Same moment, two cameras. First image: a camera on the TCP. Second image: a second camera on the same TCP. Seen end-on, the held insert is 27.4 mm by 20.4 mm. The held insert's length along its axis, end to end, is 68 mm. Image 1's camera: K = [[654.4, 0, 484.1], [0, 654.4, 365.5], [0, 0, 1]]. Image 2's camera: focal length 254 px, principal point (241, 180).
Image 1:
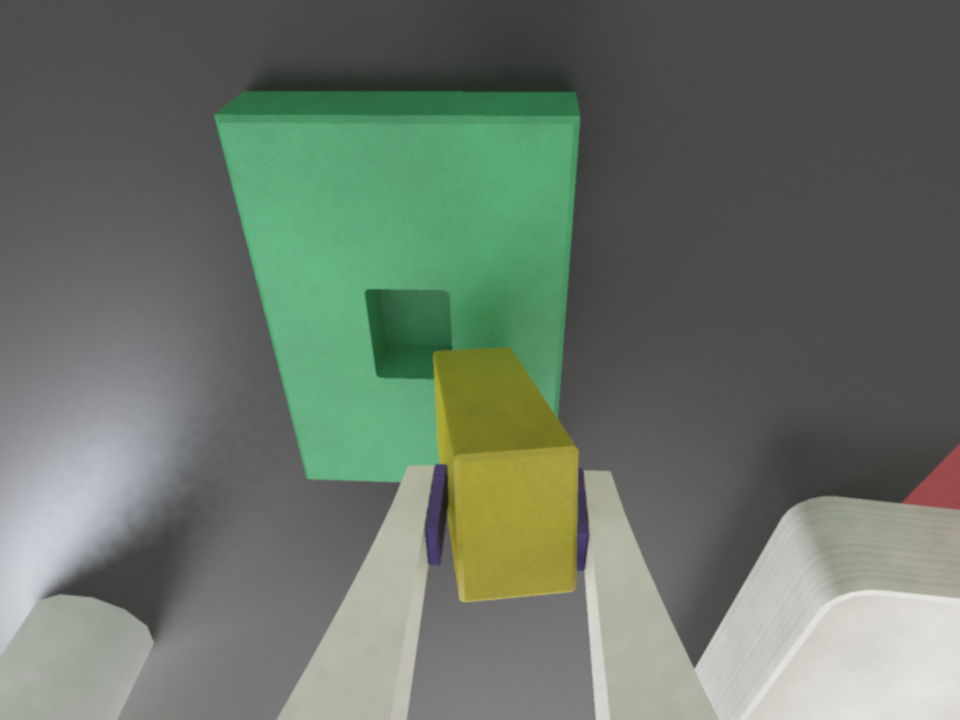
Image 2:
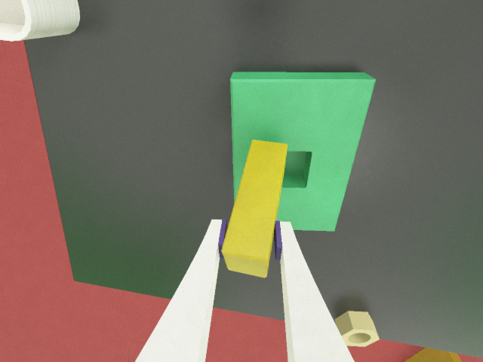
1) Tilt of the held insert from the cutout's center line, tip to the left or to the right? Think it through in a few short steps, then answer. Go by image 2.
Tip at (269, 156)
50 mm back along its center line: (252, 231)
If it were straight, that would be at (273, 210)
The difference has a component of 26.2 px to the left
At about 2.1 px/mm, that's 26.2 / 2.1 = 12.5 mm
Its tail end leans asin(12.5 / 50) = 14° that way, so its tip points to the right
Answer: Right
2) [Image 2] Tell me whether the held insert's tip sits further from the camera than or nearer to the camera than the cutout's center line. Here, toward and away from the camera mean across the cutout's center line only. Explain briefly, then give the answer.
Image 2: tip at (269, 156), cutout at (292, 170)
Image 1: tip at (474, 398), cutout at (411, 336)
Let g be the gap along the axis, d the offset away from image 2's camera, and s the offset to the right in image 2
s ≈ -13.4 mm
In image 2 it looks -11.4 mm out along the axis: 0.54 g + 0.84 d + 0.06 s = -11.4
In image 1 it looks 11.7 mm out along the axis: 0.59 g - 0.71 d + 0.38 s = 11.7
Solving: g = 7.5 mm, d = -17.4 mm
Answer: Nearer
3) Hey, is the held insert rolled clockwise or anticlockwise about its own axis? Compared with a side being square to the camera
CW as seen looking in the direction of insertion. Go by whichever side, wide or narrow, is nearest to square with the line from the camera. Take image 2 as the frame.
Anticlockwise
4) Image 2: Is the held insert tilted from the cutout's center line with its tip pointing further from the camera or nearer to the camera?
Nearer
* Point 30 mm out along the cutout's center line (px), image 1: (391, 412)
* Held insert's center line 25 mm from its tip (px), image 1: (486, 433)
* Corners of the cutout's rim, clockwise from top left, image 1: (363, 288), (449, 290), (454, 379), (376, 378)
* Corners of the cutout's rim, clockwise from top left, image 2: (278, 150), (312, 151), (306, 188), (275, 187)
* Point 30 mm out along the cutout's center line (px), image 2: (299, 198)
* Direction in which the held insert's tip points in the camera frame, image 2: [0.22, -0.81, 0.55]
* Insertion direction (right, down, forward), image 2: [0.05, -0.56, 0.83]
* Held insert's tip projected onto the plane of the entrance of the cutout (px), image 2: (268, 150)
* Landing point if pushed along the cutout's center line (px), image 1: (475, 380)
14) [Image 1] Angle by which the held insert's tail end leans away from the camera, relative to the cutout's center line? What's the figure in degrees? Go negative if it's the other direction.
-23
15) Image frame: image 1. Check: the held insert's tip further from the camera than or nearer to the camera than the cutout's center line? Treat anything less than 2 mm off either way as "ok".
Further
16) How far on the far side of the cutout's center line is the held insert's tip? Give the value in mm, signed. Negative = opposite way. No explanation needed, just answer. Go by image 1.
10.9
